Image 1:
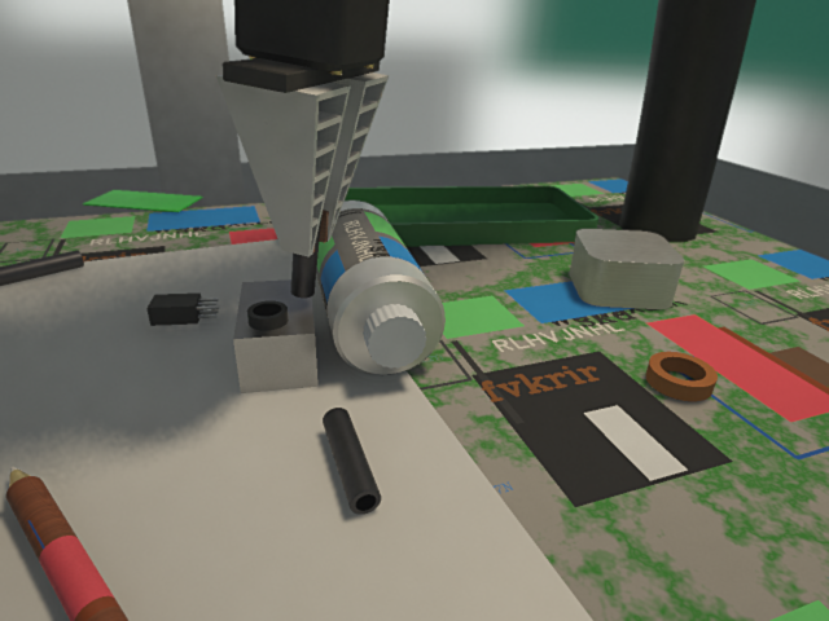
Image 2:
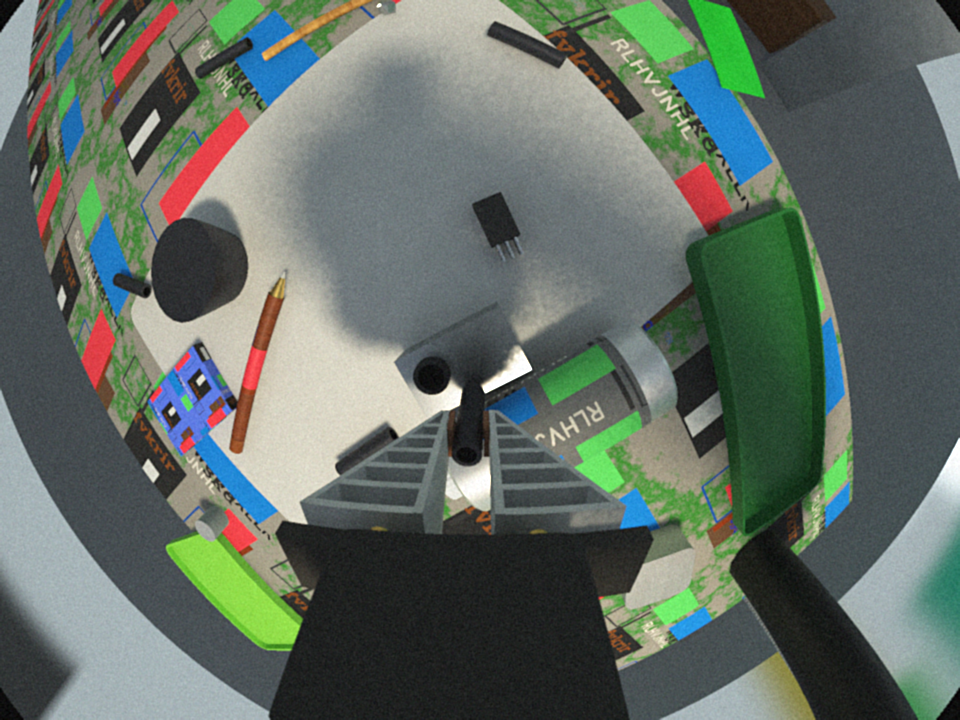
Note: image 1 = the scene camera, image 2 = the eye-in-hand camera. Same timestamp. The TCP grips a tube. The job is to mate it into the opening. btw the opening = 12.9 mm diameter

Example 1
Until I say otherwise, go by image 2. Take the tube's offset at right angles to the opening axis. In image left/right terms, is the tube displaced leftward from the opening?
No
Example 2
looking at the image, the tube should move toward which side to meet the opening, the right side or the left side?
the left side
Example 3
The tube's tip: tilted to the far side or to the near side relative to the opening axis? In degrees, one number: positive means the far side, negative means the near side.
-9
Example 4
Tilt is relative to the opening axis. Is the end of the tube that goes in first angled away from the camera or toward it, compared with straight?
toward
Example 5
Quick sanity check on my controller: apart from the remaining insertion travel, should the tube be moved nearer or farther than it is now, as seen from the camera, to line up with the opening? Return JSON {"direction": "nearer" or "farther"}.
{"direction": "nearer"}
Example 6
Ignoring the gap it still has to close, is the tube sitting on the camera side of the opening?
No
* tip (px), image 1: [302, 291]
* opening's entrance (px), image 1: [267, 309]
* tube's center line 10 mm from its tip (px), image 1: [304, 273]
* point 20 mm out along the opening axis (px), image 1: [263, 269]
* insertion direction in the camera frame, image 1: [-0.03, 0.88, 0.47]
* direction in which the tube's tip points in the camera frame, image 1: [-0.17, 0.84, 0.52]
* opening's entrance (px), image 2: [431, 377]
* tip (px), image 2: [473, 393]
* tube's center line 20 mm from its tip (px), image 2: [470, 415]
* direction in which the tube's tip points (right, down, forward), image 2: [0.03, -0.39, 0.92]
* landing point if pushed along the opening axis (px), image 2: [473, 393]
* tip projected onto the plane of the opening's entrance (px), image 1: [302, 293]
